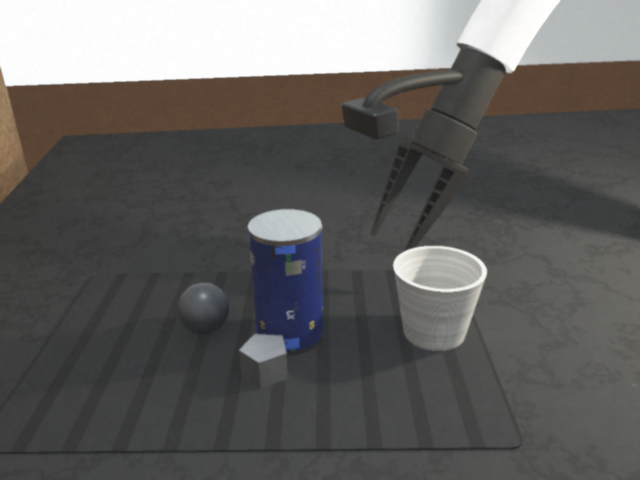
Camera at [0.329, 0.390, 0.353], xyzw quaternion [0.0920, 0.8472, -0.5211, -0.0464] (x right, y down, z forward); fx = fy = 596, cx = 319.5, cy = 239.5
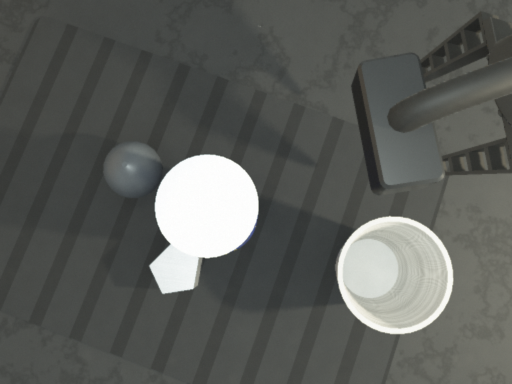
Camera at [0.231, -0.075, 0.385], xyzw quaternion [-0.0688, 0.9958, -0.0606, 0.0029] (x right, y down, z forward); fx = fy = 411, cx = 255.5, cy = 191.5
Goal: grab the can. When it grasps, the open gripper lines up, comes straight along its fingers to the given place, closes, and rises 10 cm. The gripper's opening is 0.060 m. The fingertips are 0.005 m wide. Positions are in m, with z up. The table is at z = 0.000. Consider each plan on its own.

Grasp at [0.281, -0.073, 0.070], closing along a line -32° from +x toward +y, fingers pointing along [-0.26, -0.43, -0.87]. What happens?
It slips out as the fingers close.

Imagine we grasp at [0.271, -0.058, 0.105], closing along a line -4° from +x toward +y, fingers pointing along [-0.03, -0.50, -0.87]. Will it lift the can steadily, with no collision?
No
